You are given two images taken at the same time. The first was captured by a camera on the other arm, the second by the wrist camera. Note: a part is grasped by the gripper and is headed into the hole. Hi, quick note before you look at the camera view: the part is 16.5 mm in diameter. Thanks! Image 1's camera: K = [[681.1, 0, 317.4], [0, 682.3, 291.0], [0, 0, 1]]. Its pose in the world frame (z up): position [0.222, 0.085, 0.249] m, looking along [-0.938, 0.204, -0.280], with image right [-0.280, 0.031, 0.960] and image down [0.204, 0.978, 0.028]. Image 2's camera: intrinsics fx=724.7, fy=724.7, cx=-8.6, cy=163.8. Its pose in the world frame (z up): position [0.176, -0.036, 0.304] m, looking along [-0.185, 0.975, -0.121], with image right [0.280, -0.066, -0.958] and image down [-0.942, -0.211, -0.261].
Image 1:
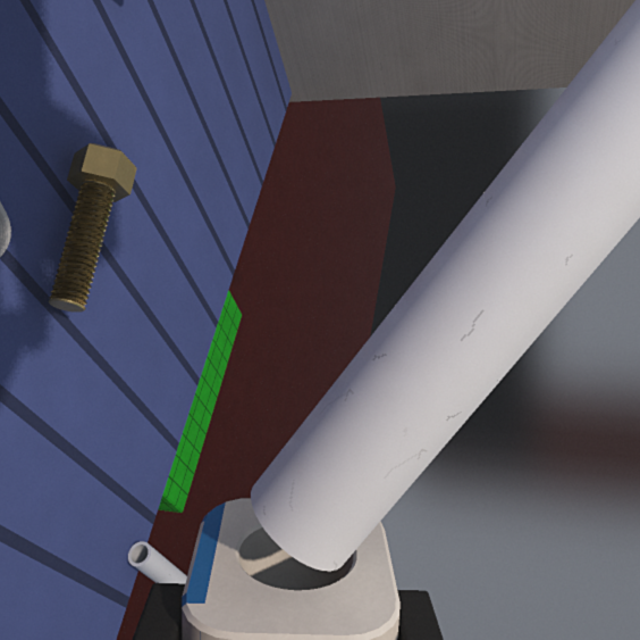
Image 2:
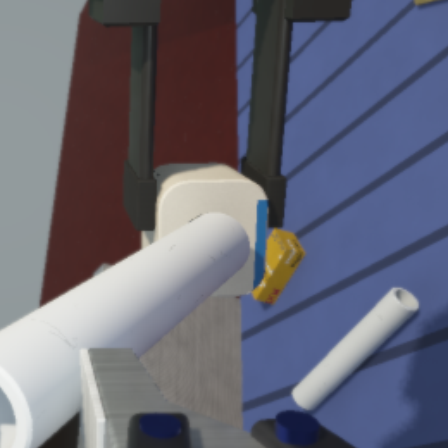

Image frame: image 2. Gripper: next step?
Swing the part's rear end 33° to the right, pivoting on its tip. Shift the part 0.002 m toward the bottom of the picture. Then guide it straight in.
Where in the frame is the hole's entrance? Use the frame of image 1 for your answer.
(296, 550)
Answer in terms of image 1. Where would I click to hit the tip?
(299, 522)
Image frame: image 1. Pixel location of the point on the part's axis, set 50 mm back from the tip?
(530, 239)
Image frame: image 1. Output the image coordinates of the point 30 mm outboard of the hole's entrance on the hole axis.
(306, 354)
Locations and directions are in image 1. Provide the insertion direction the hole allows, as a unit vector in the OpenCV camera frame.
[-0.05, 0.97, 0.23]
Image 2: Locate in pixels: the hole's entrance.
(210, 245)
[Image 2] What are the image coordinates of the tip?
(217, 244)
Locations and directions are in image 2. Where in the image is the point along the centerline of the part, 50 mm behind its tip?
(140, 298)
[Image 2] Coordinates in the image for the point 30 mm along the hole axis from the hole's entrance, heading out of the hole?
(248, 285)
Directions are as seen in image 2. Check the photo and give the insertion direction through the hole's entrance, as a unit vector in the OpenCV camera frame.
[0.02, -0.19, 0.98]
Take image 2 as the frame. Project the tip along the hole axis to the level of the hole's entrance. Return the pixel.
(210, 237)
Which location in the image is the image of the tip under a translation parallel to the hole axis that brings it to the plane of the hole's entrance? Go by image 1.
(297, 559)
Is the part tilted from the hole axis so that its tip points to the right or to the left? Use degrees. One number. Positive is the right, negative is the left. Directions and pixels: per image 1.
-33
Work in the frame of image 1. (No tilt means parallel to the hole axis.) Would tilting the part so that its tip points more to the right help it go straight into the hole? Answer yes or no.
yes
